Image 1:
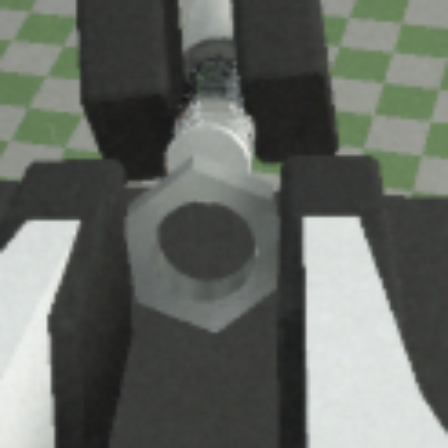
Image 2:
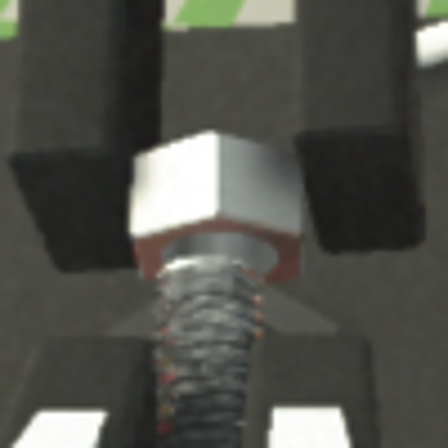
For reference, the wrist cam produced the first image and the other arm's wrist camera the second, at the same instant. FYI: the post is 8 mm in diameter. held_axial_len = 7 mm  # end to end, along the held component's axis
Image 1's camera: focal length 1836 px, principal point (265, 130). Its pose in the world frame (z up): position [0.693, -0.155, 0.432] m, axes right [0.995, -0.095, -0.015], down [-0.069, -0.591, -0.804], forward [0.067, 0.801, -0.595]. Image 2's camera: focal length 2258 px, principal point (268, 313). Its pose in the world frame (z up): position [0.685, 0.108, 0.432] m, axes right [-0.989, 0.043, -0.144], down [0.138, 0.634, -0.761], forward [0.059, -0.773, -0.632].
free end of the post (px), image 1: (207, 165)
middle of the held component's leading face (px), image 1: (207, 232)
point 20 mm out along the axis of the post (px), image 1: (196, 228)
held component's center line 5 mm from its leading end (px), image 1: (204, 246)
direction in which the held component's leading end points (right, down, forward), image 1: [0.02, -0.18, 0.98]
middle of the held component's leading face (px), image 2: (219, 257)
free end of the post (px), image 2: (208, 280)
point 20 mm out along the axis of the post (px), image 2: (212, 52)
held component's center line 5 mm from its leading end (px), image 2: (220, 199)
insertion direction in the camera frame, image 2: [0.00, 0.89, -0.46]
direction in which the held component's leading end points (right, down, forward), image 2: [0.00, 0.91, -0.41]
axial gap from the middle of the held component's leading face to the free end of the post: 4.6 mm
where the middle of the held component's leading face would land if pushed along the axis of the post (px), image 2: (219, 311)
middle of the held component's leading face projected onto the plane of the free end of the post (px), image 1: (210, 218)

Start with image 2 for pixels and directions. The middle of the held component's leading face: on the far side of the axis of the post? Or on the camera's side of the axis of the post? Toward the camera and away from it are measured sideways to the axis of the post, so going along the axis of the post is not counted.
far side

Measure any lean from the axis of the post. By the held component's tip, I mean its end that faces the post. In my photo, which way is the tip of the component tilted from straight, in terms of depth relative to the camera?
Away from the camera

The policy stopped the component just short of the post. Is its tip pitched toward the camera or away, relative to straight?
Its tip is pitched away from the camera.

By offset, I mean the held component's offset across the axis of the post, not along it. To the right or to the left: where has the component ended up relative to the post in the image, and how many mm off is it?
To the right, 0.8 mm

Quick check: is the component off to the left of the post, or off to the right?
It's off to the right.
